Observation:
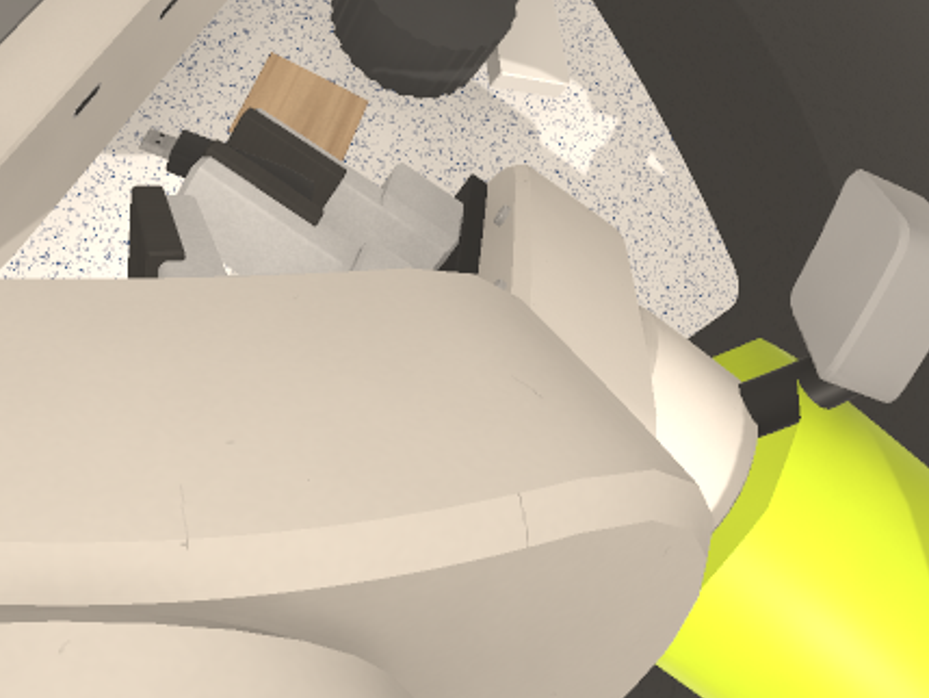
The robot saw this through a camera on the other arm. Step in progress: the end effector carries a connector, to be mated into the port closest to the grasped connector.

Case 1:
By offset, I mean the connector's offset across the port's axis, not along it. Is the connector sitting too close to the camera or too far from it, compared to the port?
Too far
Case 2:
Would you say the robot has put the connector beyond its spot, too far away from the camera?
Yes
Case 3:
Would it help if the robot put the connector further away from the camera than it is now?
No
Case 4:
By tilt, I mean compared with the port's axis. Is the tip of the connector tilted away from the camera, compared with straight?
No
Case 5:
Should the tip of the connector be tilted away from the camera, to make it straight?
Yes
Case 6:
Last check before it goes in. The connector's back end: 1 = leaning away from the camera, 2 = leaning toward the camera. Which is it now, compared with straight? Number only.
1
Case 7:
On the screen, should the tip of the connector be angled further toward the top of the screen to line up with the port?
Yes
